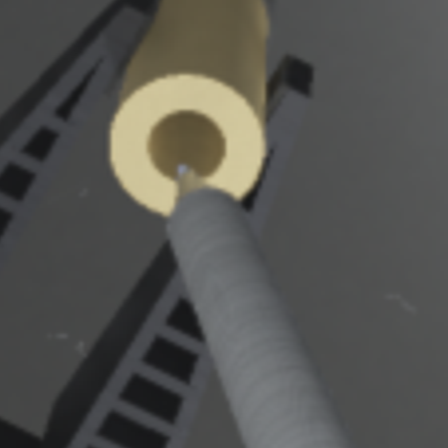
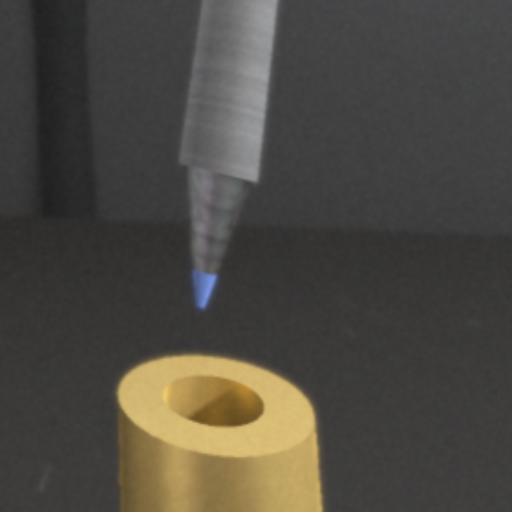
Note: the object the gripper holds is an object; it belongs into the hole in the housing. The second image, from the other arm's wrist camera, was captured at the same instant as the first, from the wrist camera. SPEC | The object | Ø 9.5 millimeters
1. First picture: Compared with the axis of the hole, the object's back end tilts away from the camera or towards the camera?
Towards
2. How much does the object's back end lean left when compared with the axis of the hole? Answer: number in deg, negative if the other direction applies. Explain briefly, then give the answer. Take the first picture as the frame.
Leading end at x=182, y=167
50 mm back along its center line: x=280, y=399
If it were straight, that would be at x=147, y=412
The difference has a component of 130.4 px right
At about 10.22 px/mm, that's 130.4 / 10.22 = 12.8 mm
Its back end leans asin(12.8 / 50) = 15° that way, so its leading end points left
Answer: -15
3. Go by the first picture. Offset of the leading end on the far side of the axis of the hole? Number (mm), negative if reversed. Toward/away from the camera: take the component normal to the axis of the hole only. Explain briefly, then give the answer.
The first picture: leading end at x=182, y=167, hole at x=186, y=146
The second picture: leading end at x=200, y=306, hole at x=212, y=399
Let g be the gap along the axis, d the offset away from the first picture's camera, and s the offset to the right in the first picture
s ≈ -0.2 mm
In the first picture it looks 2.7 mm out along the axis: 0.45 g + 0.89 d = 2.7
In the second picture it looks 8.6 mm out along the axis: 0.91 g - 0.34 d + 0.22 s = 8.6
Solving: g = 8.9 mm, d = -1.5 mm
Answer: -1.5
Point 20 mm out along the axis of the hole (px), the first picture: x=176, y=221
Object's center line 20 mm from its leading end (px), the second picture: x=223, y=128
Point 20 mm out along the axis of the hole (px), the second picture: x=203, y=206
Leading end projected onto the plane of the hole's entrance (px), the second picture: x=204, y=393
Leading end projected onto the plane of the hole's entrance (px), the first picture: x=186, y=137
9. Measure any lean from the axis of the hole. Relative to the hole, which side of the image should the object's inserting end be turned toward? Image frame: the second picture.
Right
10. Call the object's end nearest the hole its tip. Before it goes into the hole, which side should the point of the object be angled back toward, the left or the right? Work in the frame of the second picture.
It should be angled back toward the right.
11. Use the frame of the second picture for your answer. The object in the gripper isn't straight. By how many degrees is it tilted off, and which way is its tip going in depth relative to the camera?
10°, tip toward the camera
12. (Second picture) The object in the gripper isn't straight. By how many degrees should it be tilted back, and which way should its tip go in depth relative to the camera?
10°, tip away from the camera
